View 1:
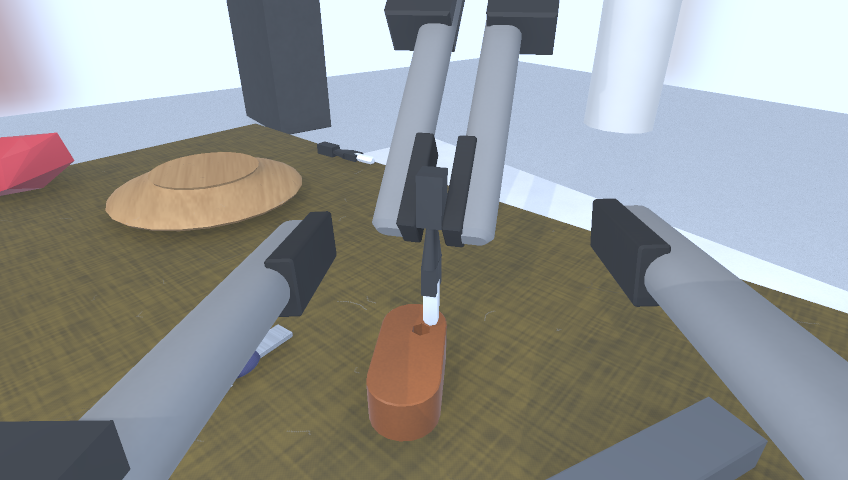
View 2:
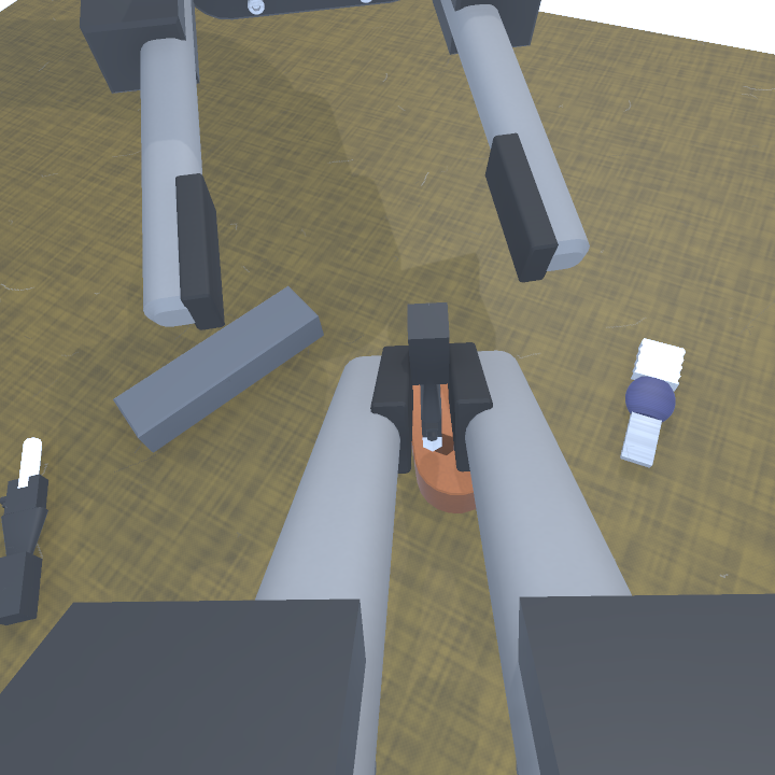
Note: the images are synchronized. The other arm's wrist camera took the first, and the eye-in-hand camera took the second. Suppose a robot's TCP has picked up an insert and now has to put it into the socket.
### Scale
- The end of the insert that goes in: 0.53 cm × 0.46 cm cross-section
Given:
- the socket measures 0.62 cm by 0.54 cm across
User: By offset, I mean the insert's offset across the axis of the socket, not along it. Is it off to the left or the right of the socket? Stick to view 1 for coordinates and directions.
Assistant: right

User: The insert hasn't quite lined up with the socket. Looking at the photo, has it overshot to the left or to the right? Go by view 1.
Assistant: It has overshot to the right.

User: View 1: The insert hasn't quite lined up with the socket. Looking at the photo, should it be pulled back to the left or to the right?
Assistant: It should be pulled back to the left.

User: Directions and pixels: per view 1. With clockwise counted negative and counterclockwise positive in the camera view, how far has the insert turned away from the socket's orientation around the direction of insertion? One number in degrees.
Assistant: -7.0°

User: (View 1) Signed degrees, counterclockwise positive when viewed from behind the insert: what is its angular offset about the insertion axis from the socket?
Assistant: -7.0
